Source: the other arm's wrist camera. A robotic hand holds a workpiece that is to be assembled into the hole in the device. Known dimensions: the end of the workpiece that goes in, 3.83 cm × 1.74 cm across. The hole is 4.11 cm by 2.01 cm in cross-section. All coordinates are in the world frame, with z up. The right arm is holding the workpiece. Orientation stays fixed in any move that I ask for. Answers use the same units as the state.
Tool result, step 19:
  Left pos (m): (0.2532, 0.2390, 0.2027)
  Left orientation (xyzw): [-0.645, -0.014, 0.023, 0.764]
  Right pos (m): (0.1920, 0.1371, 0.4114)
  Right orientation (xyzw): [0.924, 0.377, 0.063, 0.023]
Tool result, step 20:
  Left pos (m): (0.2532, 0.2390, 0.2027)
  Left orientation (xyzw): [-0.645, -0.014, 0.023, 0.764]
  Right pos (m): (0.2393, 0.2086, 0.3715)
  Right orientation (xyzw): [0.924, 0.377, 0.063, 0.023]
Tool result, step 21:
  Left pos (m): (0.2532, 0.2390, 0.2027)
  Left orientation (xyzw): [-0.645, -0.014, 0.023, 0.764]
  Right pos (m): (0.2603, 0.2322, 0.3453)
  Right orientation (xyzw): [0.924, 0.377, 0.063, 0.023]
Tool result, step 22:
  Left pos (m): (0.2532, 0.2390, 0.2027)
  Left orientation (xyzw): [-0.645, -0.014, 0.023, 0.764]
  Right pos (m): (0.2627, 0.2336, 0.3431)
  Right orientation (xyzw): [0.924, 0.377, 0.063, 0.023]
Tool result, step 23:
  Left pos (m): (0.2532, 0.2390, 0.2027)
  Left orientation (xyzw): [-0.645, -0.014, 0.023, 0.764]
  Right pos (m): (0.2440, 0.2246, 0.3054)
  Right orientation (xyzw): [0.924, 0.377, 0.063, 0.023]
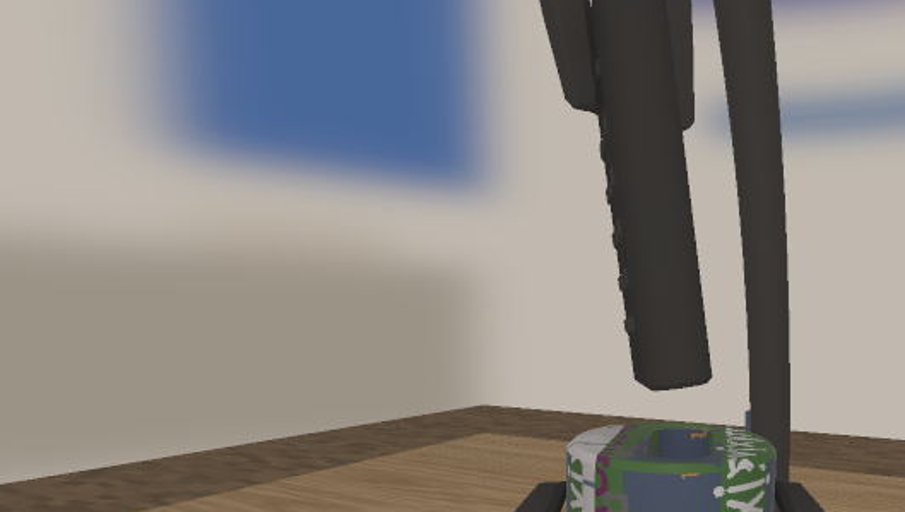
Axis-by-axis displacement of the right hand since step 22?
(-0.0187, -0.0090, -0.0377)

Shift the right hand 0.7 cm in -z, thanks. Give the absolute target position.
(0.2440, 0.2246, 0.2984)

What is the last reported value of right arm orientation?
[0.924, 0.377, 0.063, 0.023]
